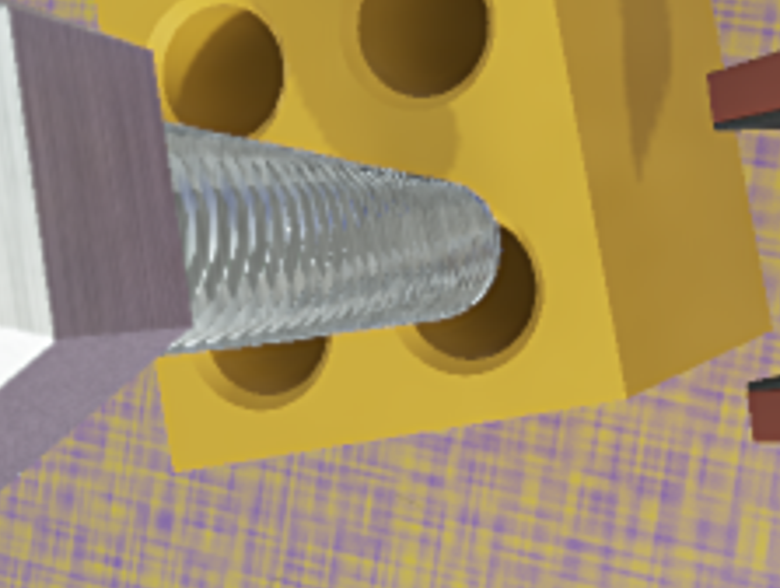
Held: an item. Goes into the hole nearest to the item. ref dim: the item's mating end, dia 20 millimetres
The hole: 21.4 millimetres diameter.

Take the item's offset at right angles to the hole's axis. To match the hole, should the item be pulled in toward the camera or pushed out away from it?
Pushed out
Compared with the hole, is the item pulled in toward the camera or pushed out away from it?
Pulled in
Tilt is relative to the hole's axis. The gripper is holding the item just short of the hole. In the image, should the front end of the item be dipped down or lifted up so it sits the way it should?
up
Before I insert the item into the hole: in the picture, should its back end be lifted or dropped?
Dropped
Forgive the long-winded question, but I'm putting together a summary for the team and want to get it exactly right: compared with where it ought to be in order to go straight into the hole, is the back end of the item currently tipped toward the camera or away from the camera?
Toward
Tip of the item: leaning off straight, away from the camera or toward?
Away
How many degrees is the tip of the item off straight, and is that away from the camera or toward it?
11°, away from the camera
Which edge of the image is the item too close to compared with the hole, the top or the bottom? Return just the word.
top
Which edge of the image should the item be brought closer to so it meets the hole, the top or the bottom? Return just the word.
bottom
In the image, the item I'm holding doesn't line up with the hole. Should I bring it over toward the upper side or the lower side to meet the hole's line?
lower
